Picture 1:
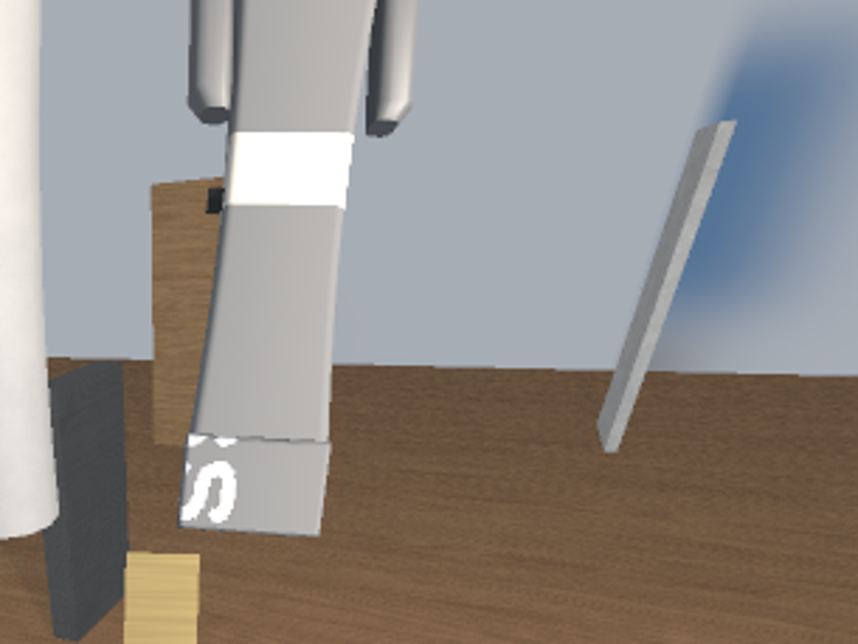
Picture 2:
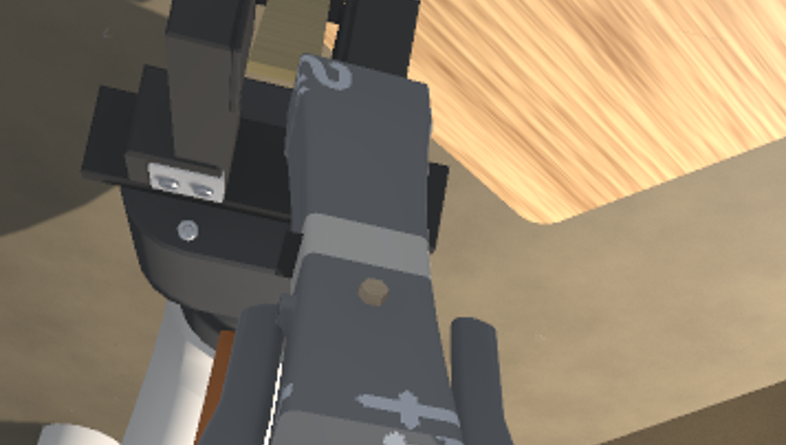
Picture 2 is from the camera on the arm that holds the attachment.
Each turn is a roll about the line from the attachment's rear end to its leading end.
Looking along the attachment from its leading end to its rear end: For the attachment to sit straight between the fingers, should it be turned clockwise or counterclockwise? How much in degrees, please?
Clockwise, 12 degrees

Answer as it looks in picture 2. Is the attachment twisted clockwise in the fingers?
Yes

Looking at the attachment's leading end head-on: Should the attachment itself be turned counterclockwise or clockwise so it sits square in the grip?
Clockwise
